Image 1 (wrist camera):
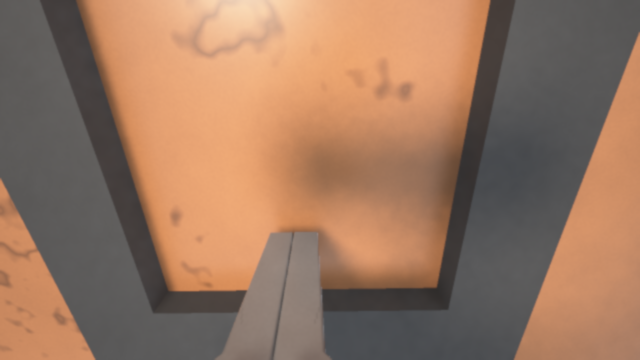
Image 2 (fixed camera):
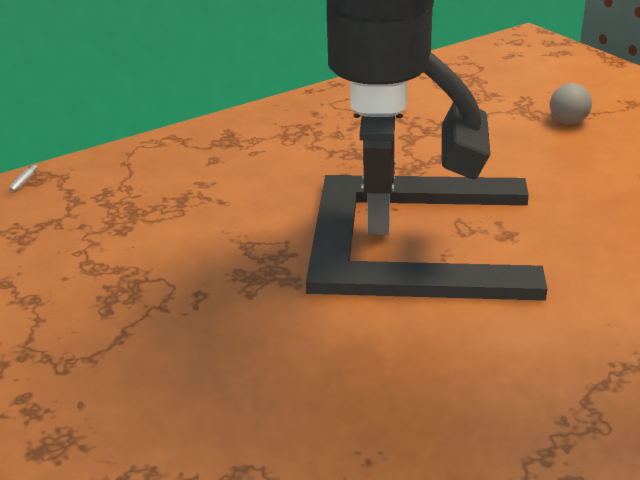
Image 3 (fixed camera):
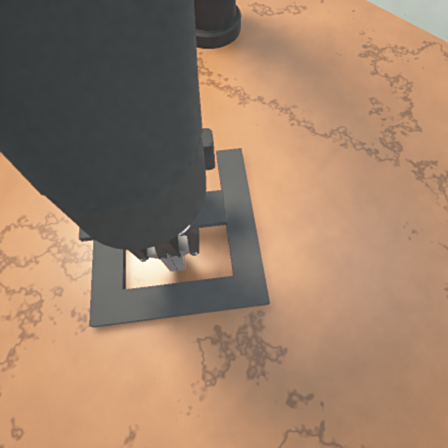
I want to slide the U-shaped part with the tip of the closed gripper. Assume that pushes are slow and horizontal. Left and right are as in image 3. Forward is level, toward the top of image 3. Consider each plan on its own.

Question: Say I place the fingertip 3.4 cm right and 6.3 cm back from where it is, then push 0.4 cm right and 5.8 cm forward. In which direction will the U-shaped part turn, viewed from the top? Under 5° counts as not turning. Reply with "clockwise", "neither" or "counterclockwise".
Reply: counterclockwise

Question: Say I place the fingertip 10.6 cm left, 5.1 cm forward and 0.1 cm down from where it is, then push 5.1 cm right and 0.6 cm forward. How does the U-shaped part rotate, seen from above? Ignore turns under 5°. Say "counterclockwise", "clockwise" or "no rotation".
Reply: clockwise

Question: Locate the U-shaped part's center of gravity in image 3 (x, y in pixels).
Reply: (176, 243)

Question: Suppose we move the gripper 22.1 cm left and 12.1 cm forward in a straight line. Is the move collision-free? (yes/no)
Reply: no

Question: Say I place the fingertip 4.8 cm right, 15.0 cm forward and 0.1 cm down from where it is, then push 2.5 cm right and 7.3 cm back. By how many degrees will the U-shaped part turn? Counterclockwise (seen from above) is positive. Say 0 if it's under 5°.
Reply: -19

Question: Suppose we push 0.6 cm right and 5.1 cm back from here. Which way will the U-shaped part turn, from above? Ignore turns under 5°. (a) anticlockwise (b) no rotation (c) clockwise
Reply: b

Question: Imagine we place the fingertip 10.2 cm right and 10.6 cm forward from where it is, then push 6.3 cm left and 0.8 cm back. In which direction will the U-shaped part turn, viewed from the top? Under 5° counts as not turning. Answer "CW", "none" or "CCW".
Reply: CCW

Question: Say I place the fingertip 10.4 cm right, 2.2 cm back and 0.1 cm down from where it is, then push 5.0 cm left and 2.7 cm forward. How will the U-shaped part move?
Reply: It slides along with almost no turn.

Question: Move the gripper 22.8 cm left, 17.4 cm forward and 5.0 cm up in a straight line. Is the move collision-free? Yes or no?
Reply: Yes

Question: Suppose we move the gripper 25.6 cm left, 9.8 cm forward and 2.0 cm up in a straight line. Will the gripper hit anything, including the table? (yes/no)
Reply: yes

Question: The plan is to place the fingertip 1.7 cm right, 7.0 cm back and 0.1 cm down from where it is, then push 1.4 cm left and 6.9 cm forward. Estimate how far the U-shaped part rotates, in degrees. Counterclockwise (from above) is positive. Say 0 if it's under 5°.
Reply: 0

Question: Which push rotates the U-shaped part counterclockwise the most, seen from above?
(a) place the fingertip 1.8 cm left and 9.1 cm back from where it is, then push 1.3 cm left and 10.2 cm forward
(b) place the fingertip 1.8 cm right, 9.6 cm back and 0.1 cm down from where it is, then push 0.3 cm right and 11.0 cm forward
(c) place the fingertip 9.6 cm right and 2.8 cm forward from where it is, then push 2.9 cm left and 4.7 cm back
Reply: (b)

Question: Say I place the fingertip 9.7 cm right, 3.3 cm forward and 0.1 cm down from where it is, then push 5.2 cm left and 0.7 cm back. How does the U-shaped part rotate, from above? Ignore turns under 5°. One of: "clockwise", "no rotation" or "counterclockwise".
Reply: no rotation

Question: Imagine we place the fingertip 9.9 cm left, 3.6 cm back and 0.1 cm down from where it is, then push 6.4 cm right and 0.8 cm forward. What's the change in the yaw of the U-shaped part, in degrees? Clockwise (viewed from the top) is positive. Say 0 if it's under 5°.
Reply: -10

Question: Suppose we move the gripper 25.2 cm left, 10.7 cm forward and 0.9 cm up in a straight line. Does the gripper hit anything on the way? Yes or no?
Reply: Yes

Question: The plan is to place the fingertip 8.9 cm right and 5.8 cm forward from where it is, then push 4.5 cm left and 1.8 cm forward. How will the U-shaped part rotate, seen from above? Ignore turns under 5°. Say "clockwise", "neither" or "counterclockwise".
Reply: counterclockwise

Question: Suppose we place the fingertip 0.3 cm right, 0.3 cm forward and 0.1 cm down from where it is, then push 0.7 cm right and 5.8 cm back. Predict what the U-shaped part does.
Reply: It slides along with almost no turn.

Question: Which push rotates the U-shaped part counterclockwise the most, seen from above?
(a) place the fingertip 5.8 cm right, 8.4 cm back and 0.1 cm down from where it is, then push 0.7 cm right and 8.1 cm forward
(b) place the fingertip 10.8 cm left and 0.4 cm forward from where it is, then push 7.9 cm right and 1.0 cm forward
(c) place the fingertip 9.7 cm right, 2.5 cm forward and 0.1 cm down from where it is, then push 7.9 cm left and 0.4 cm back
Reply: (a)
